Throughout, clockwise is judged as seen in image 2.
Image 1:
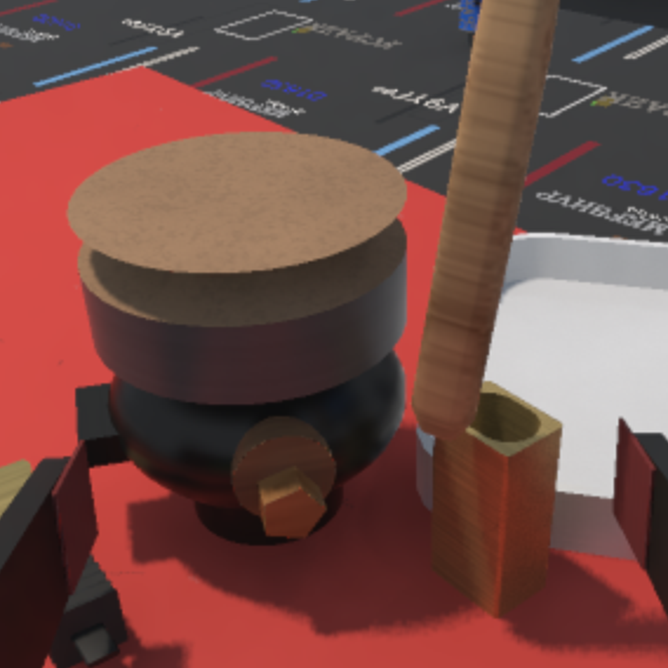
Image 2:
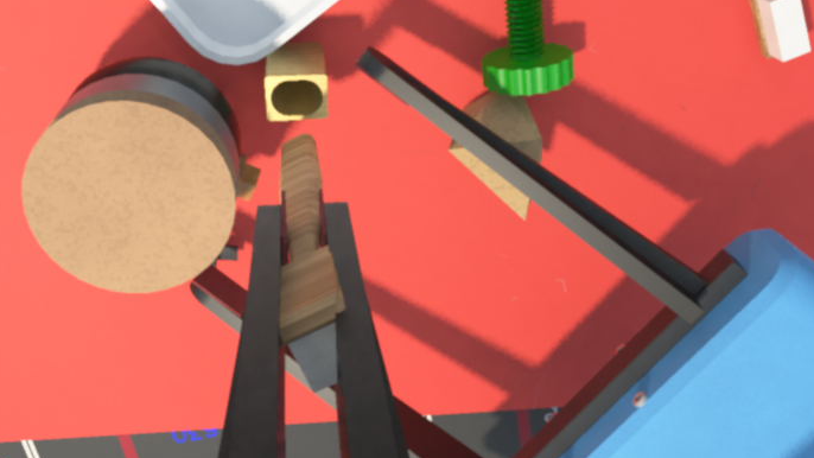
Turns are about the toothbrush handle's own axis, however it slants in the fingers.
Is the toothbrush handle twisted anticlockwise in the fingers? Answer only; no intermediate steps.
yes

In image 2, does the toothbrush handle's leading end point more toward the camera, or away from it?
away
